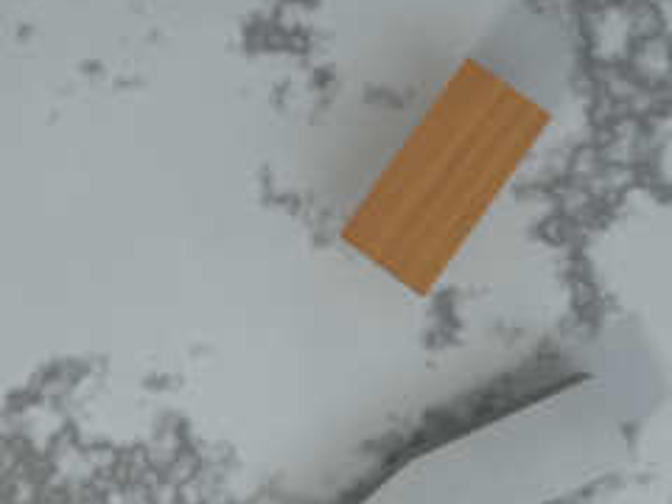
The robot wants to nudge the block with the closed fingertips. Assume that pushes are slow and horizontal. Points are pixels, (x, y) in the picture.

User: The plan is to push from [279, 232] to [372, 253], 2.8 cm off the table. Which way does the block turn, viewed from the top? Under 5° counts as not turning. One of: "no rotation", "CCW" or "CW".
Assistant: CCW
